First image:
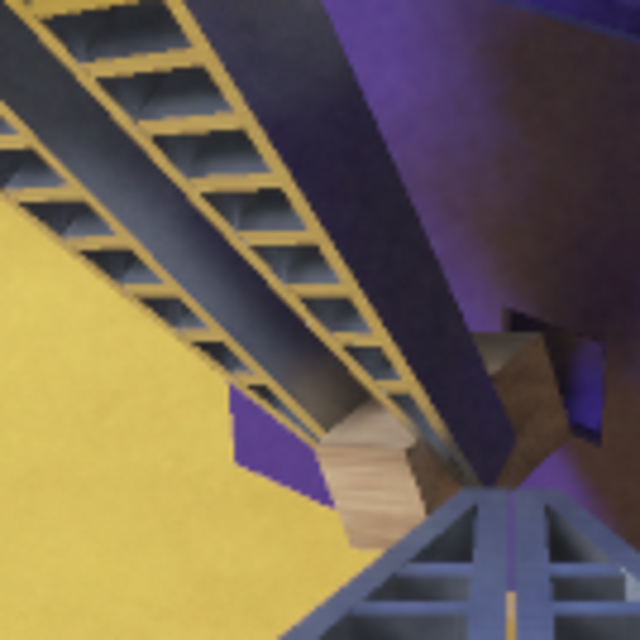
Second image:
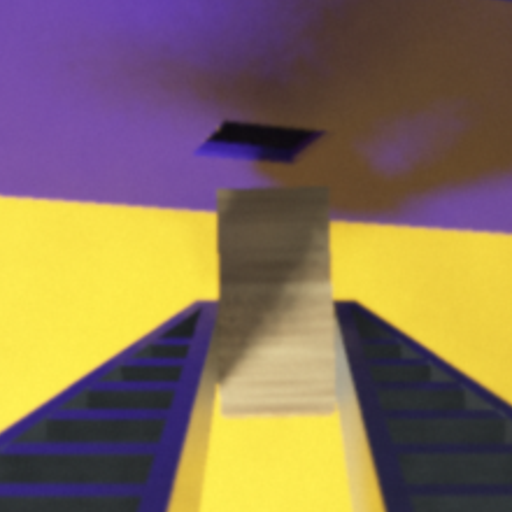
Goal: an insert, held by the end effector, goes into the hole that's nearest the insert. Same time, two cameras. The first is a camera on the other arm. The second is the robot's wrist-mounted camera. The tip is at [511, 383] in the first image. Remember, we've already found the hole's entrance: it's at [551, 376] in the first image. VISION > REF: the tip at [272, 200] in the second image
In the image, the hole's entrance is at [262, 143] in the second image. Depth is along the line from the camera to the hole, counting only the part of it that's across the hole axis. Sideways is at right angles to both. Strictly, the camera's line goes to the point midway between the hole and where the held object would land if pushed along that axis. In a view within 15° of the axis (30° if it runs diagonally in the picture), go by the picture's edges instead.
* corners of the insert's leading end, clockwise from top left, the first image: [451, 331], [540, 332], [572, 434], [483, 430]
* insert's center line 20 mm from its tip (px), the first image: [435, 450]
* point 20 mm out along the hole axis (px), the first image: [478, 438]
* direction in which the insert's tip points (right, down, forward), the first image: [0.55, -0.50, 0.67]
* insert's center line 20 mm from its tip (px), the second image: [275, 324]
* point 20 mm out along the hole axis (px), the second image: [263, 261]
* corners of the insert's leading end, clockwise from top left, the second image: [215, 188], [328, 186], [323, 211], [221, 214]
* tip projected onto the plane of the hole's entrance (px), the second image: [271, 134]
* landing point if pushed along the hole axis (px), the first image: [551, 349]

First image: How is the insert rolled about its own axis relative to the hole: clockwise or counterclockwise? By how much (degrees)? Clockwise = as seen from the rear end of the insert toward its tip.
20° counterclockwise

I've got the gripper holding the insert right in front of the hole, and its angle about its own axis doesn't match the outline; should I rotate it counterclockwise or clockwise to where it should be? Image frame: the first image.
Rotate it 20° clockwise.

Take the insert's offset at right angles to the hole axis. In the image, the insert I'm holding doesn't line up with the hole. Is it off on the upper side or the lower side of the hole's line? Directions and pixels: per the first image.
upper

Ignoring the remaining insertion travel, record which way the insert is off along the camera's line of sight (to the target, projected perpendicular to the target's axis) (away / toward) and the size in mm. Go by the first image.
Toward, 4 mm

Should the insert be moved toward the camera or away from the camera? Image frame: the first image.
away from the camera

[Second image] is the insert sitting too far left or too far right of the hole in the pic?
too far right

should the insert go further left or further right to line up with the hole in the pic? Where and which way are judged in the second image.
further left
